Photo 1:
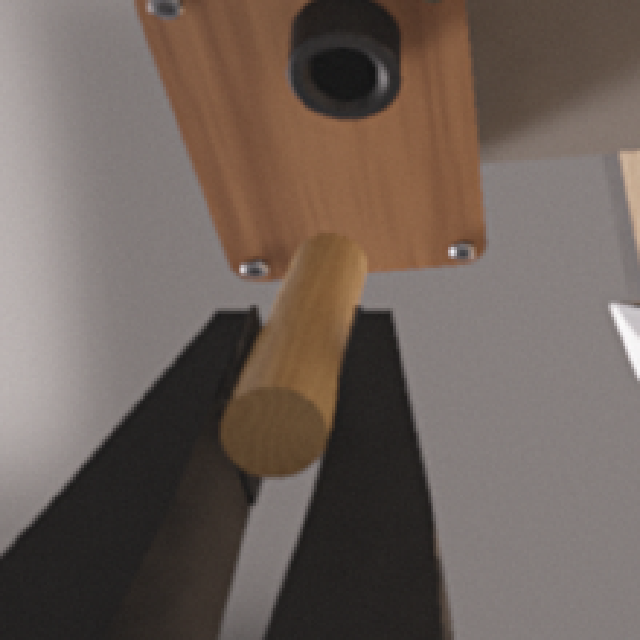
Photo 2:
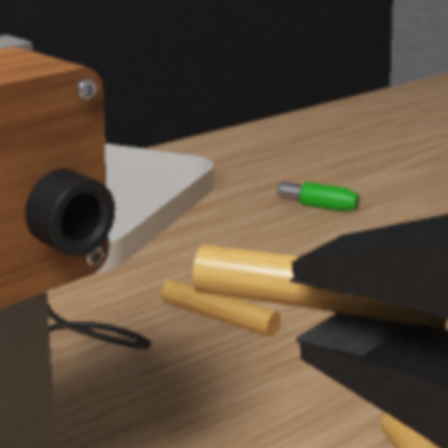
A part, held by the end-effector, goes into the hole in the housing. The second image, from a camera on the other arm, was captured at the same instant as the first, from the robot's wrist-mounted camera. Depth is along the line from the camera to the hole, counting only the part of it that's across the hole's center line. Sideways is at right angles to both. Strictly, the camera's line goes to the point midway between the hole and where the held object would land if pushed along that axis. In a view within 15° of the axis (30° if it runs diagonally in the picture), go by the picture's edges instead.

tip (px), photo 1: (330, 266)
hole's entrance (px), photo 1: (345, 79)
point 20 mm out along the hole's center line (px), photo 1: (342, 158)
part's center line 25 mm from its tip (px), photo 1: (308, 330)
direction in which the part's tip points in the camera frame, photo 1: [-0.12, -0.32, 0.94]
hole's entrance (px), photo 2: (84, 218)
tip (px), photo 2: (201, 268)
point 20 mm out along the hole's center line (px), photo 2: (135, 242)
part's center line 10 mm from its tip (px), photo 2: (245, 274)
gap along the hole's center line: 43.1 mm
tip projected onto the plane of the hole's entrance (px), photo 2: (84, 214)
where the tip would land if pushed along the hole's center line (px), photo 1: (338, 79)

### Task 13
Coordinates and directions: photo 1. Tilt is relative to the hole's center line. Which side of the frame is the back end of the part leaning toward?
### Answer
Left

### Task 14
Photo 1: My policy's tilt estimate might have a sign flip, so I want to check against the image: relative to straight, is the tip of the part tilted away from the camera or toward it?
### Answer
The tip is tilted away from the camera.

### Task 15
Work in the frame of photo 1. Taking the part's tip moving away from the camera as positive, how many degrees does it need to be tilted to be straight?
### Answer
-29.3°

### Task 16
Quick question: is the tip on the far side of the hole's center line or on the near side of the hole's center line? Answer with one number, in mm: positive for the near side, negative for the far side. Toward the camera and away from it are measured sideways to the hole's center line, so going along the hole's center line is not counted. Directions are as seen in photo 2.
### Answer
0.7

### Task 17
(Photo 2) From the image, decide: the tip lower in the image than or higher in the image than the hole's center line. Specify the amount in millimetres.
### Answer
1.0 mm higher

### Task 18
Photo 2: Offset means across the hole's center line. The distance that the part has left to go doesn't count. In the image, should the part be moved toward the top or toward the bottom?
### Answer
Bottom
